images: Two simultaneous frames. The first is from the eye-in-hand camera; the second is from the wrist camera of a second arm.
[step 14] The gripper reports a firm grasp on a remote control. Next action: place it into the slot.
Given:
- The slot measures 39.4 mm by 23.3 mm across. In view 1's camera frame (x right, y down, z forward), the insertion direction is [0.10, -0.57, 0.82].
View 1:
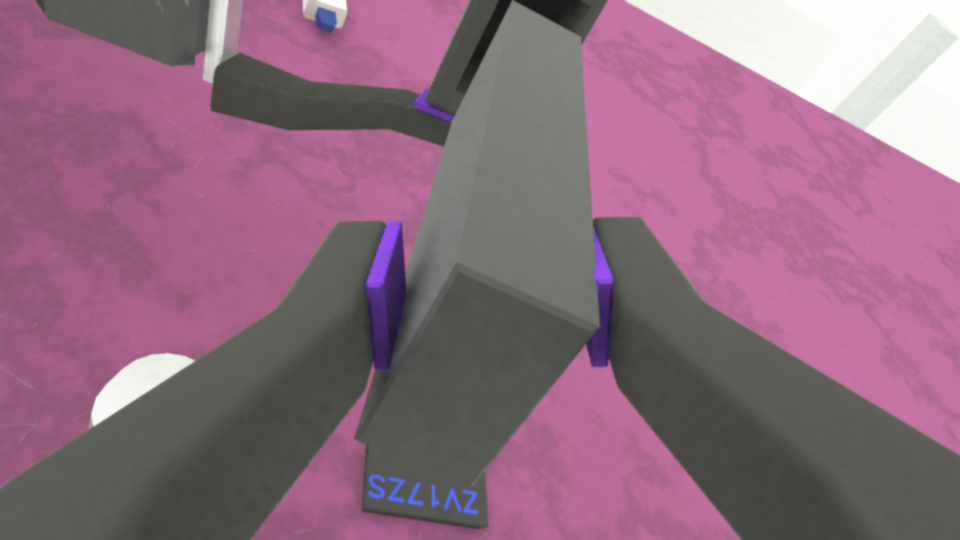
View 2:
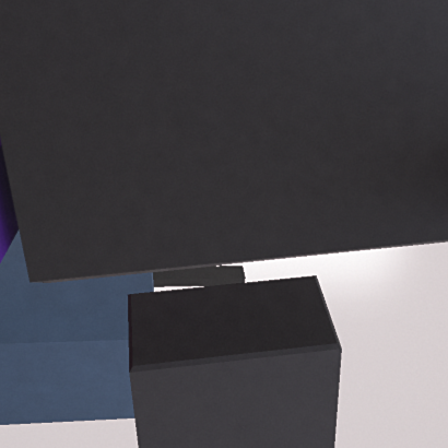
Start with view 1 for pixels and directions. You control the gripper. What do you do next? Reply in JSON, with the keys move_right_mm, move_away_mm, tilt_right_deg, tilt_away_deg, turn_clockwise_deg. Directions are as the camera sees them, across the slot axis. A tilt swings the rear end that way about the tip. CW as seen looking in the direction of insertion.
{"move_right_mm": 0.4, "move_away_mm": 0.2, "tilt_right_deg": 0, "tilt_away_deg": 0, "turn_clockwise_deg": 0}

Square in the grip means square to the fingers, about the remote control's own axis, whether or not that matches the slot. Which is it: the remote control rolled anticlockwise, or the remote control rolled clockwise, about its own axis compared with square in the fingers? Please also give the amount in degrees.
Clockwise, 27 degrees

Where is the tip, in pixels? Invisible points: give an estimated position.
(514, 79)

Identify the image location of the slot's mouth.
(520, 50)

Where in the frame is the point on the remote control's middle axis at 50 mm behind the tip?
(500, 168)

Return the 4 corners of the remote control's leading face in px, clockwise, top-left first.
(513, 3), (576, 37), (514, 146), (456, 118)

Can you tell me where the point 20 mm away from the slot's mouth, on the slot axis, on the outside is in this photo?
(516, 74)

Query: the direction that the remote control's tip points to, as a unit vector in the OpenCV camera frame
[0.09, -0.58, 0.81]

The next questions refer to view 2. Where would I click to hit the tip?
(229, 317)

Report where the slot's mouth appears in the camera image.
(225, 198)

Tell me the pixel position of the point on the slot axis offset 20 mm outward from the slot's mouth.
(228, 295)

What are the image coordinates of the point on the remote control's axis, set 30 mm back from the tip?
(232, 434)

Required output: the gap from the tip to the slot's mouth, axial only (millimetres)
25 mm

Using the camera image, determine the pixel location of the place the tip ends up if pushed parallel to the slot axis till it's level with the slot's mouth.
(225, 200)

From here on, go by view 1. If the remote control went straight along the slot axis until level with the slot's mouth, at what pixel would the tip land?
(518, 49)

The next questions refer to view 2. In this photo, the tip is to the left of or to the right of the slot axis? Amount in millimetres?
0 mm

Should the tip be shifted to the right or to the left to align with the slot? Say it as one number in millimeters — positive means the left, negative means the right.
0
